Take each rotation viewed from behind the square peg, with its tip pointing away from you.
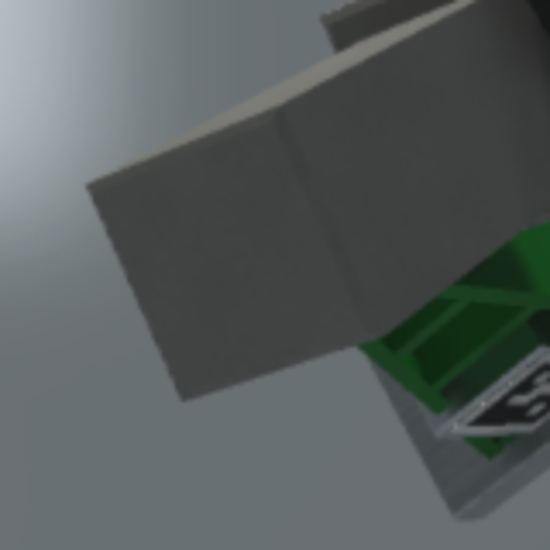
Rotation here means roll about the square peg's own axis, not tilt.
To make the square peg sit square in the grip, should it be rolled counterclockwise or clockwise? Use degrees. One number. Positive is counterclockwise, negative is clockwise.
-19
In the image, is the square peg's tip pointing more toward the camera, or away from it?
Toward
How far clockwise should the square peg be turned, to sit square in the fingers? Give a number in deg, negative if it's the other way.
19
